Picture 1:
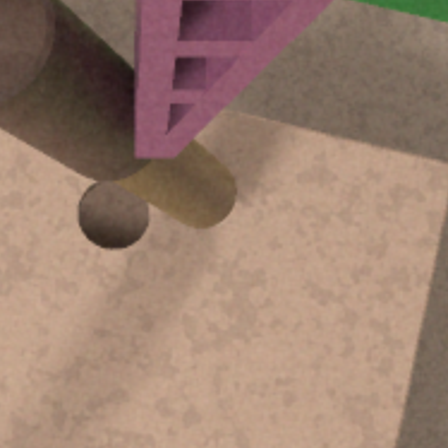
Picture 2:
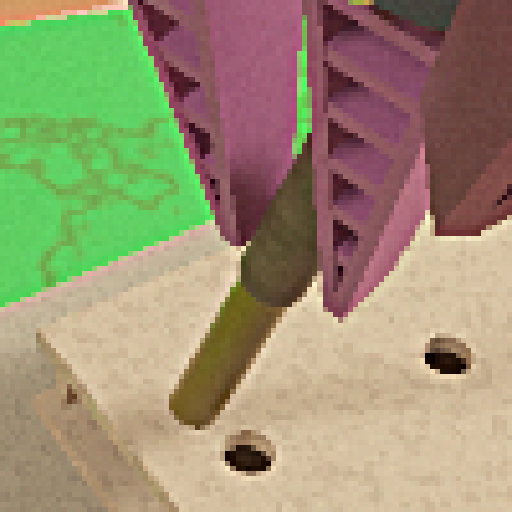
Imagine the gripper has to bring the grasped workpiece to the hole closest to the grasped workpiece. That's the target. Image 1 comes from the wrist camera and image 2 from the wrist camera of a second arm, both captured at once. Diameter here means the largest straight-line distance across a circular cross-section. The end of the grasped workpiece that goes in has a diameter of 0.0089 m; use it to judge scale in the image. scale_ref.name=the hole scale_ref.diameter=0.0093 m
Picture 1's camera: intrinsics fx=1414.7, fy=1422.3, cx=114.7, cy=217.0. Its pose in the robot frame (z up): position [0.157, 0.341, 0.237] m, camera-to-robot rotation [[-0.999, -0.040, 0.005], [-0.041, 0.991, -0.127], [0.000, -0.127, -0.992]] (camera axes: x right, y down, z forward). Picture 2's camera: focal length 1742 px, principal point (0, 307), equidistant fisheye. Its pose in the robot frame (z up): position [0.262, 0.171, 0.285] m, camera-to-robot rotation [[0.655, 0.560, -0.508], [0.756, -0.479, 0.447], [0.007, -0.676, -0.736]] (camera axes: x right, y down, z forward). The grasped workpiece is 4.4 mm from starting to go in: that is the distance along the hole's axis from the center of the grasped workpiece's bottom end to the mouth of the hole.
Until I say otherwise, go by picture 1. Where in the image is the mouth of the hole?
(113, 213)
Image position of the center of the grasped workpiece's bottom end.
(201, 193)
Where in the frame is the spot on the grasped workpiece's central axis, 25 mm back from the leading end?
(152, 156)
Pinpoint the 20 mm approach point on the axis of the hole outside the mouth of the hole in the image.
(113, 190)
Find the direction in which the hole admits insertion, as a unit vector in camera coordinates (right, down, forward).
[0.00, 0.13, 0.99]
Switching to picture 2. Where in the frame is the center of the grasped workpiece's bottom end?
(194, 405)
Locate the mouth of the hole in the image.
(248, 452)
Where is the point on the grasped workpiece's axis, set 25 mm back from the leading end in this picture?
(239, 331)
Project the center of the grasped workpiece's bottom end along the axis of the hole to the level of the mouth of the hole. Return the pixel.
(192, 421)
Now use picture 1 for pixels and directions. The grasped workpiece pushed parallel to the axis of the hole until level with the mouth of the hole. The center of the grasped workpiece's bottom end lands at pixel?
(199, 198)
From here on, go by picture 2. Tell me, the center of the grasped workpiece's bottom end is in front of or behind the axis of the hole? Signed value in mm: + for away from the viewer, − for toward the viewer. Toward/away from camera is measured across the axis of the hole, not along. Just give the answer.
4.6
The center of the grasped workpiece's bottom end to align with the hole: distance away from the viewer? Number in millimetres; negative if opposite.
-4.6
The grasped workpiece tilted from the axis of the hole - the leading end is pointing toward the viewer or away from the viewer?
away
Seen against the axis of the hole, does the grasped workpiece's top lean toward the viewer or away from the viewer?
toward
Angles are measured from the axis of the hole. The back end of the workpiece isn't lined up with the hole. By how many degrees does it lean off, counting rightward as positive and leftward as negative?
+12°
